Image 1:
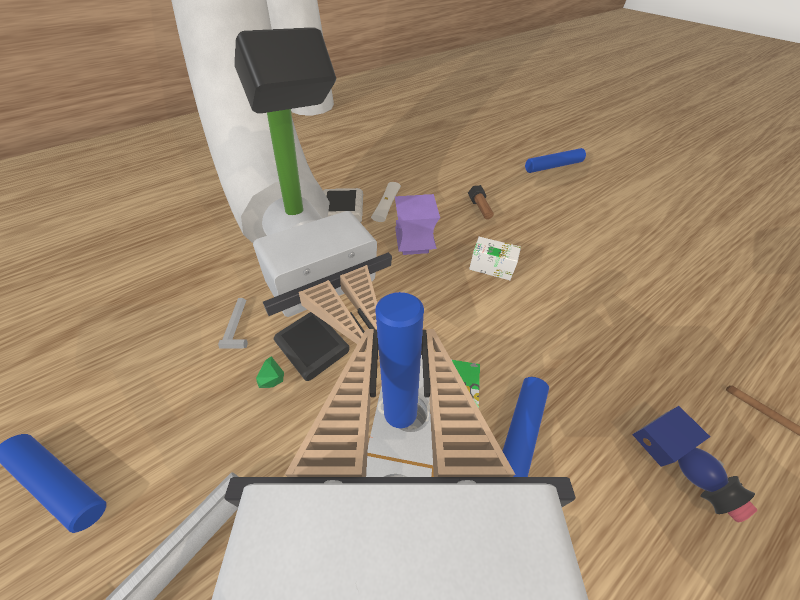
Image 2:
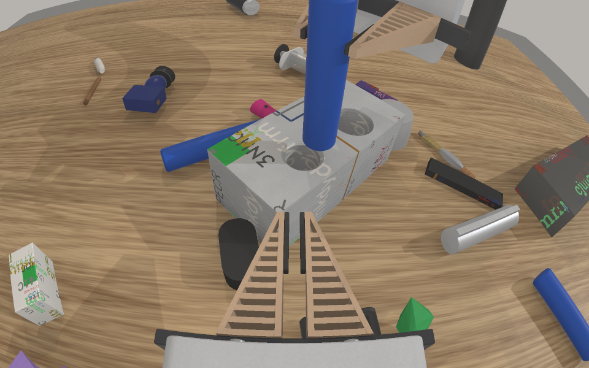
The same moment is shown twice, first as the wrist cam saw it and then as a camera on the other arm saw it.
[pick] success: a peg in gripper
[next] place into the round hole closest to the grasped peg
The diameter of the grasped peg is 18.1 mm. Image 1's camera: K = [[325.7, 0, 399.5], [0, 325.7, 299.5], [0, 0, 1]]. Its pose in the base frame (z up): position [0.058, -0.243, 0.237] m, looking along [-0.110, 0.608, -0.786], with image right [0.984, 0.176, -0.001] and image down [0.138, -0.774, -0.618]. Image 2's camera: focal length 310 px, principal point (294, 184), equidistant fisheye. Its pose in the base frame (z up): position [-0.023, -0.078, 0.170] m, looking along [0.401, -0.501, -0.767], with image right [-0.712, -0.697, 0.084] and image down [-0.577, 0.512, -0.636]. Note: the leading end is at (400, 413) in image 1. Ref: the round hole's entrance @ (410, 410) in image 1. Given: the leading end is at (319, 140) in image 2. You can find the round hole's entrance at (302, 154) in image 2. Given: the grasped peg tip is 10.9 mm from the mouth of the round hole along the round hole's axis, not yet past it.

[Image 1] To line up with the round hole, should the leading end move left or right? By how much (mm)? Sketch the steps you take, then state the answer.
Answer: Leading end at (400, 413), round hole at (410, 410)
Gap along the axis ≈ 10.9 mm
Pushed straight in, it lands at (400, 419)
Its miss has a component of 9.6 px left
Scale that way ≈ 1.73 px/mm
Offset = 9.6 / 1.73 = 5.5 mm
=> Right, 5.5 mm

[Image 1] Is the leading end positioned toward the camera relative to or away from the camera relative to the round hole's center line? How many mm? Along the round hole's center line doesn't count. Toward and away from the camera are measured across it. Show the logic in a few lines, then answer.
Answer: Image 1: leading end at (400, 413), round hole at (410, 410)
Image 2: leading end at (319, 140), round hole at (302, 154)
Let g be the gap along the axis, d the offset away from image 1's camera, and s the offset to the right in image 1
s ≈ -5.5 mm
In image 1 it looks -1.9 mm out along the axis: 0.33 g + 0.94 d + 0.04 s = -1.9
In image 2 it looks 9.3 mm out along the axis: 0.71 g - 0.61 d + 0.35 s = 9.3
Solving: g = 11.0 mm, d = -5.6 mm
=> Toward, 5.6 mm

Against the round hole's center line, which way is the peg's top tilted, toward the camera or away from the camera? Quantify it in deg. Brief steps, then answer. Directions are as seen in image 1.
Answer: If it were straight, the peg would be seen about 19° from end-on
It's seen about 26° from end-on
Its top leans 26 - 19 = 7° away from the camera, so its leading end points toward the camera
=> Away, 7°

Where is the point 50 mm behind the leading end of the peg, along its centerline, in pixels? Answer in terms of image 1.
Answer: (400, 359)

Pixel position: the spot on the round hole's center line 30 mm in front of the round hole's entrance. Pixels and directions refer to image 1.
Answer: (411, 390)

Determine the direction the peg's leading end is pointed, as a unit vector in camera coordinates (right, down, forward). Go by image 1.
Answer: [0.00, 0.72, 0.70]

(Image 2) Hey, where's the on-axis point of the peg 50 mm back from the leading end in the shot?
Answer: (327, 63)

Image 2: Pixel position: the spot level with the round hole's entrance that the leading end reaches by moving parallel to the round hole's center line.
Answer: (316, 154)
